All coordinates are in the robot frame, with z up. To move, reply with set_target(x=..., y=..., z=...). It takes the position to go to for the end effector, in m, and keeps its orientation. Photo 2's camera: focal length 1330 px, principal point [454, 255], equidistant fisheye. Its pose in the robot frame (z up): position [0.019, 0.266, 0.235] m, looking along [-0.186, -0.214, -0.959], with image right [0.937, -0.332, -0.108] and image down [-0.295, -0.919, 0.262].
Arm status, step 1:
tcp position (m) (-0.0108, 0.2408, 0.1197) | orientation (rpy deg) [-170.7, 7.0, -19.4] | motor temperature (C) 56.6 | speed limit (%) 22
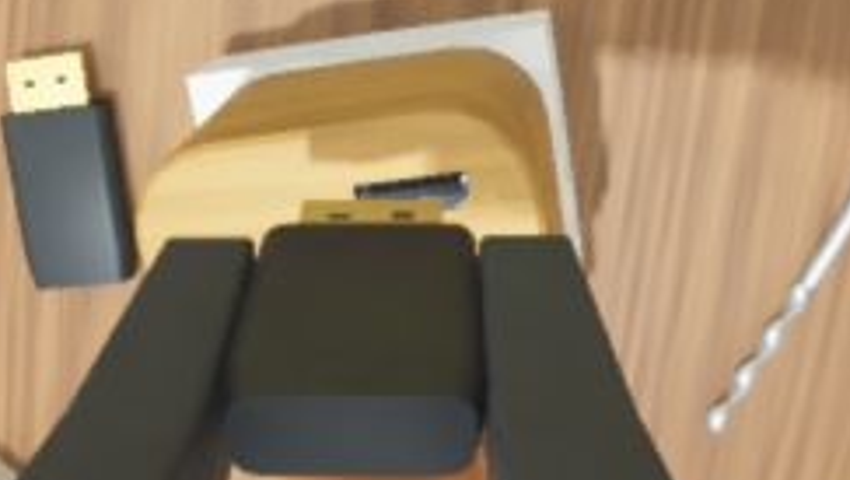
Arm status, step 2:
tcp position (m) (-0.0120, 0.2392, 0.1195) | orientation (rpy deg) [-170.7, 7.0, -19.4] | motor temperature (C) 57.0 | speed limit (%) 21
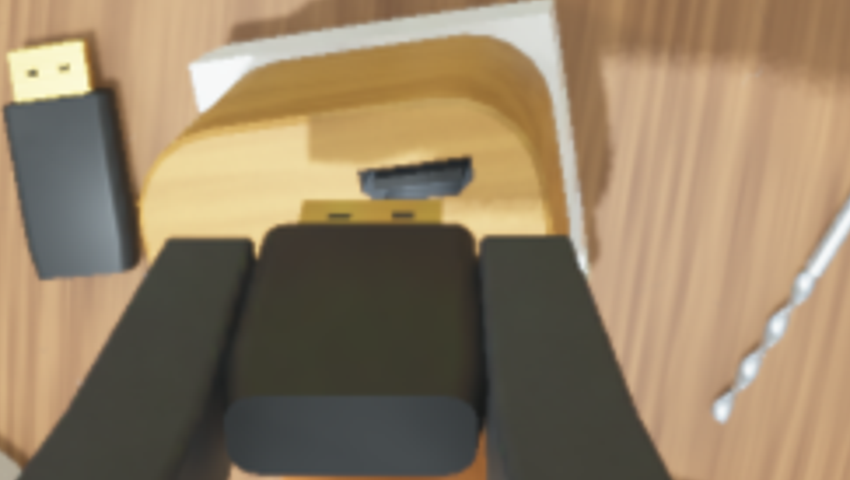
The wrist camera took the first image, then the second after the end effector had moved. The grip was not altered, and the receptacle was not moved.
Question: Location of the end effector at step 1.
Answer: (-0.0108, 0.2408, 0.1197)
